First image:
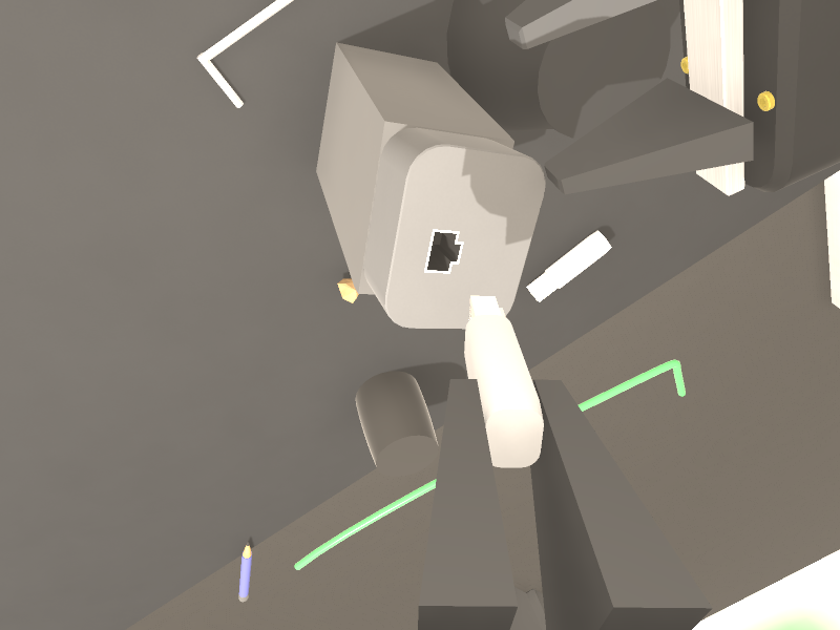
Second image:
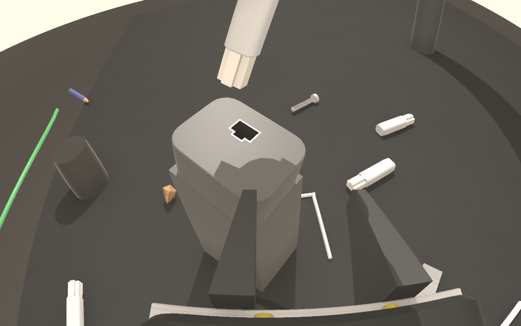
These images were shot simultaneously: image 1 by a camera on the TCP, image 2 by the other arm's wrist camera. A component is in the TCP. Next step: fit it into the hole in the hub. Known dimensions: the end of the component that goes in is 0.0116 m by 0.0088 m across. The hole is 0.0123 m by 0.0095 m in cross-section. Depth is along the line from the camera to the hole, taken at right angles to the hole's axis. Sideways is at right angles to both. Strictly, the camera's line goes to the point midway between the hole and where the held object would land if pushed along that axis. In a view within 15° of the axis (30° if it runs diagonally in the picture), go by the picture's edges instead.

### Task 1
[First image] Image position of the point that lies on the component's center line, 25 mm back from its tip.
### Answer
(492, 359)

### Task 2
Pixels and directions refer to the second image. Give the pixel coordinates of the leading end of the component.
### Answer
(231, 82)

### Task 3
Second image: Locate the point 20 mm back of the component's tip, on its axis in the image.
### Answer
(245, 39)

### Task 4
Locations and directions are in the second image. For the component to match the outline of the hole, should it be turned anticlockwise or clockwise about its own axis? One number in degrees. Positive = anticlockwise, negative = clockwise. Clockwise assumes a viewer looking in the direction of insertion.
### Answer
-10

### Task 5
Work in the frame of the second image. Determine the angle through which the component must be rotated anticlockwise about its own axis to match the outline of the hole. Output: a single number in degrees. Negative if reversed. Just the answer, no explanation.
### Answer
-10

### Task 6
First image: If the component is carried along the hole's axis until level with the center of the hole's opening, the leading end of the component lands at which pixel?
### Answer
(444, 275)

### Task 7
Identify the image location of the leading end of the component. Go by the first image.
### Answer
(481, 315)

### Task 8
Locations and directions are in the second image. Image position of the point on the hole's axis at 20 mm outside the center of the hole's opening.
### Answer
(248, 100)

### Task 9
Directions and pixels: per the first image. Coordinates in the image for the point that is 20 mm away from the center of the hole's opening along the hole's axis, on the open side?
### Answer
(467, 277)

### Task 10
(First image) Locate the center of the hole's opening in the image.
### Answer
(441, 251)

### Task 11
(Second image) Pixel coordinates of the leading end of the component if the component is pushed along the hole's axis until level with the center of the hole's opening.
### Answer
(229, 125)

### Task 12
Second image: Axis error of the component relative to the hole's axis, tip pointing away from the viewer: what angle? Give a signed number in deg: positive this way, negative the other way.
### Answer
-15

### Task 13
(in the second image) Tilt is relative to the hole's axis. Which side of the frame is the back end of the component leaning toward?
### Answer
Right

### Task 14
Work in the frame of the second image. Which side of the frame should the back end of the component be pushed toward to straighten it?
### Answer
Left

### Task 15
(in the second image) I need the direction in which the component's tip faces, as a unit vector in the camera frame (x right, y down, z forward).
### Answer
[-0.31, 0.76, 0.58]

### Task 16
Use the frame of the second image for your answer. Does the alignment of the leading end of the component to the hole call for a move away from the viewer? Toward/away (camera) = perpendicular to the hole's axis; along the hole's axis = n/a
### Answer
No

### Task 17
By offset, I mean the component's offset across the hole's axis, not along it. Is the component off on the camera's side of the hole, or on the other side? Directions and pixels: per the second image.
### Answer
the other side

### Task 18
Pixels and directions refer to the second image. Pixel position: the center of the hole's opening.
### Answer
(244, 130)

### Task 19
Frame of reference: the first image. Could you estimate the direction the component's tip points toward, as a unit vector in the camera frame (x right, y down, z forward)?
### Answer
[0.00, -0.41, 0.91]

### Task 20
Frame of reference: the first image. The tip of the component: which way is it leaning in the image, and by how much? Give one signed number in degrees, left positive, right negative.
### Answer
-11°

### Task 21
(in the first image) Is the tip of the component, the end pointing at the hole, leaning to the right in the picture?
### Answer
Yes
